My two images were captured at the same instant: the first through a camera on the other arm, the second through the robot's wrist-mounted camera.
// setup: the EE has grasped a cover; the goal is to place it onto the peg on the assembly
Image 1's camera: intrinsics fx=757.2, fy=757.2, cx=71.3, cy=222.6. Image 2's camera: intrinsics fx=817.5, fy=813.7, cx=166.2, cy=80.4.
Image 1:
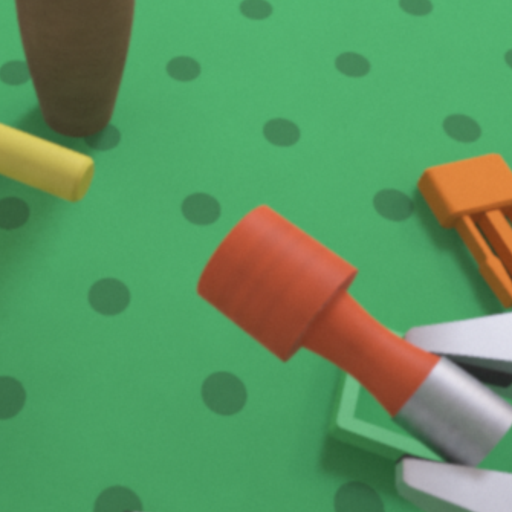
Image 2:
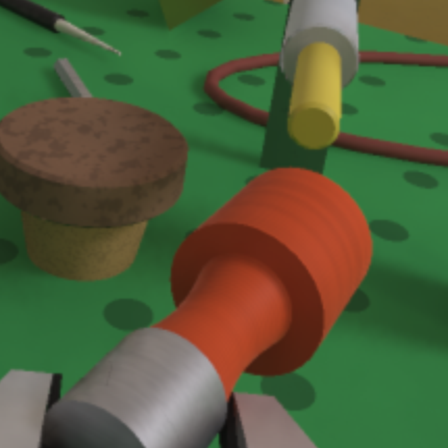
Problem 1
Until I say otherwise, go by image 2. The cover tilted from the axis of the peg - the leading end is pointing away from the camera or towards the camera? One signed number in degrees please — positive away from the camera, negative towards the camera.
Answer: 3
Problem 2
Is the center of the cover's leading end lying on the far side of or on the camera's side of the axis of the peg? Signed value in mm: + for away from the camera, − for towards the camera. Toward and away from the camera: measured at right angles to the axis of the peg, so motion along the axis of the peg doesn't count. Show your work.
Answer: Image 2: leading end at (300, 234), peg at (313, 127)
Image 1: leading end at (231, 250), peg at (85, 181)
Let g be the gap along the axis, d the offset away from image 2's camera, and s the offset to the right in image 2
s ≈ -0.4 mm
In image 2 it looks 15.4 mm out along the axis: 0.4 g + 0.92 d = 15.4
In image 1 it looks 29.7 mm out along the axis: 0.97 g + 0.23 d + 0.12 s = 29.7
Solving: g = 29.8 mm, d = 3.8 mm
So: 3.8
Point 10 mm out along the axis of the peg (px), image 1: (134, 200)
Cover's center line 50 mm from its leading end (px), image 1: (483, 437)
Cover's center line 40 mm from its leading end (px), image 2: (159, 397)
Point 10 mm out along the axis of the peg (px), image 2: (311, 152)
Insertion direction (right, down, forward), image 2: [0.20, -0.35, 0.92]
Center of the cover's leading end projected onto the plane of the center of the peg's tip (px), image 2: (309, 146)
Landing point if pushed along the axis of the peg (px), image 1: (86, 193)
